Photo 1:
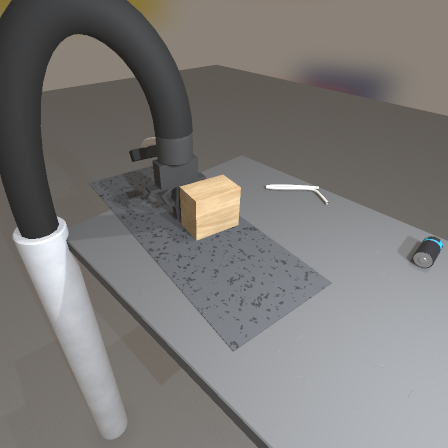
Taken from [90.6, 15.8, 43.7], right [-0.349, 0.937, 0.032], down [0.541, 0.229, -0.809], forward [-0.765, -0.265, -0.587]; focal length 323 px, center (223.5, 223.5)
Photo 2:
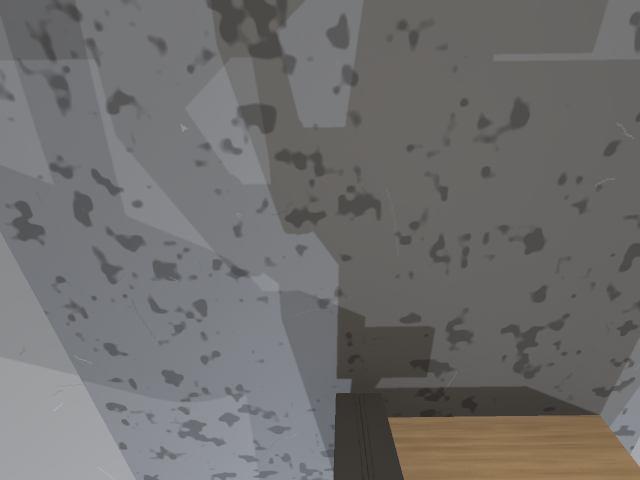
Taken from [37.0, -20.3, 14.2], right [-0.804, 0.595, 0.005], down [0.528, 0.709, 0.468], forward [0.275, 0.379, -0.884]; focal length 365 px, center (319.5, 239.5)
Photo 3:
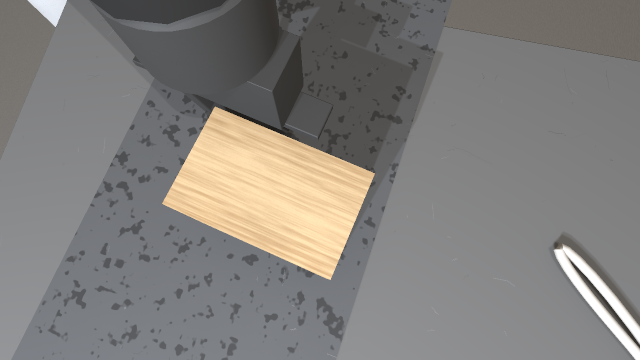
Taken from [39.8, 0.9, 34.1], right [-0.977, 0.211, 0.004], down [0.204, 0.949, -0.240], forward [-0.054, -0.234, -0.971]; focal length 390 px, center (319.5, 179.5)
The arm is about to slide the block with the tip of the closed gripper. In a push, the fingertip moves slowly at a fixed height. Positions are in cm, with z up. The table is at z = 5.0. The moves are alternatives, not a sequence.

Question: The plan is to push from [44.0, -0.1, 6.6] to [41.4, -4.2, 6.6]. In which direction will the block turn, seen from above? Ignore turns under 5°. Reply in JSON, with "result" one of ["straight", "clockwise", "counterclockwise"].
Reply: {"result": "straight"}

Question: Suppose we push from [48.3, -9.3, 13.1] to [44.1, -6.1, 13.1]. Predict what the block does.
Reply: It slides along with almost no turn.
